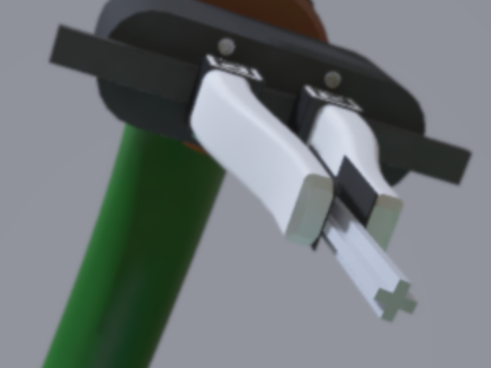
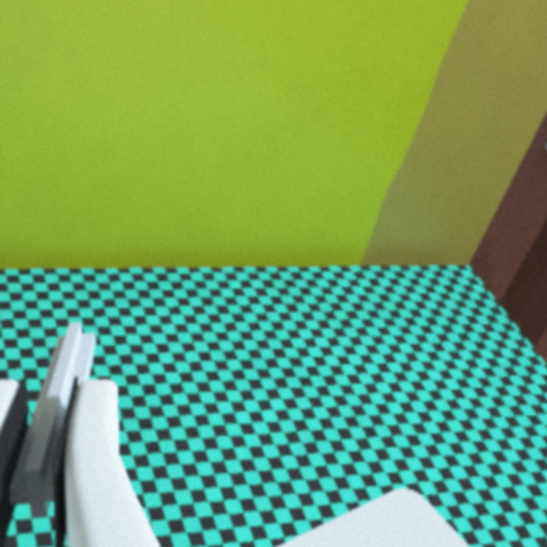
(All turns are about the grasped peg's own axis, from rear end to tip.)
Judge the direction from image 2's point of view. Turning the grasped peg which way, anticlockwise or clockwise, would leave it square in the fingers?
clockwise
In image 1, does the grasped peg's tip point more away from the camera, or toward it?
toward
